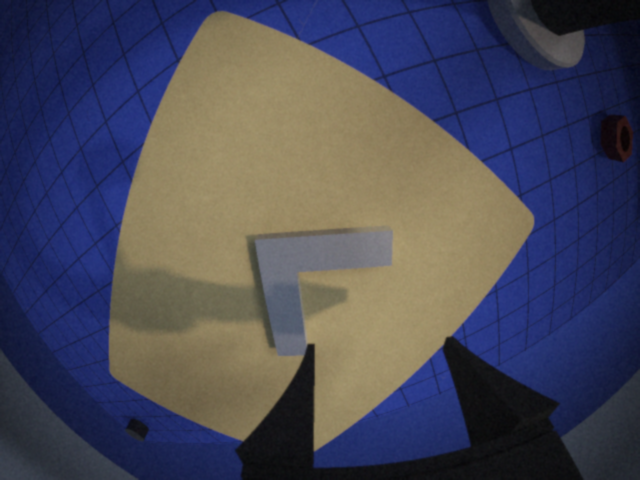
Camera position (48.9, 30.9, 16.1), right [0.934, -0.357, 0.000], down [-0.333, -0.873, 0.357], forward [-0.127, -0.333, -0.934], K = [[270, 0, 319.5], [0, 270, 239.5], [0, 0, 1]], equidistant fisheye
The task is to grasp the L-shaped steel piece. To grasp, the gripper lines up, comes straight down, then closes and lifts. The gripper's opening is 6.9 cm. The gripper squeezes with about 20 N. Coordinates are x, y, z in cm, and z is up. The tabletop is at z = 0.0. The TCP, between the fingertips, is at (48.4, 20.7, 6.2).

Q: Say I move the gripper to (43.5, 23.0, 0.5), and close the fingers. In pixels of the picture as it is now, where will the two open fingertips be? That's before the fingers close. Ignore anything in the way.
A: (236, 283) and (337, 285)

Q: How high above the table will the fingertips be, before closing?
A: 0.5 cm

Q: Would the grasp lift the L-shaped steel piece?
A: Yes

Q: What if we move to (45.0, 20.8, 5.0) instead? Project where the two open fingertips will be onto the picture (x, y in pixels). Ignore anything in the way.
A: (259, 347) and (380, 348)

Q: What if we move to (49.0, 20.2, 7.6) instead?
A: (330, 374) and (464, 362)

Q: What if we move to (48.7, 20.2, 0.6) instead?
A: (323, 296) and (419, 294)

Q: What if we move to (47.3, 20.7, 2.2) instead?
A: (298, 310) and (405, 308)

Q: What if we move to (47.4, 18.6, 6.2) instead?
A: (310, 378) and (429, 371)

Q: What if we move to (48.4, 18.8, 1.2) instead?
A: (326, 318) and (421, 315)
